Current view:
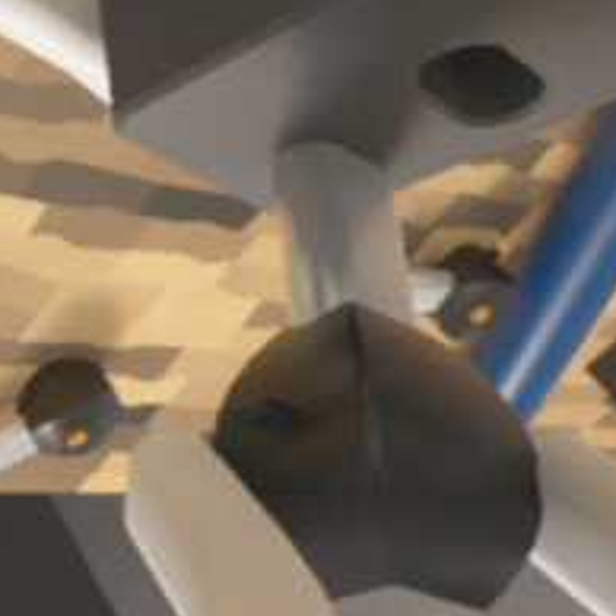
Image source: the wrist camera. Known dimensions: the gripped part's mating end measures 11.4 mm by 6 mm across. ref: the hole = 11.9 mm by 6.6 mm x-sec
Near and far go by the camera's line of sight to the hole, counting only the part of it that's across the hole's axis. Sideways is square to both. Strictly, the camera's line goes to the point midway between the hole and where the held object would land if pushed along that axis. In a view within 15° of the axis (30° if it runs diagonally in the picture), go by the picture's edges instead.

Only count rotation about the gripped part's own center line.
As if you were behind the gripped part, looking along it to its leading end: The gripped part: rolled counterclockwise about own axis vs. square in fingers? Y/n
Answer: no
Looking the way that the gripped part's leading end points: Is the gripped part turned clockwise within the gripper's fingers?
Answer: yes
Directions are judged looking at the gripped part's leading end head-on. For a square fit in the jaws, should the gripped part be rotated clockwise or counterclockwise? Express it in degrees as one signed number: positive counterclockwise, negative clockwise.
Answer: -32
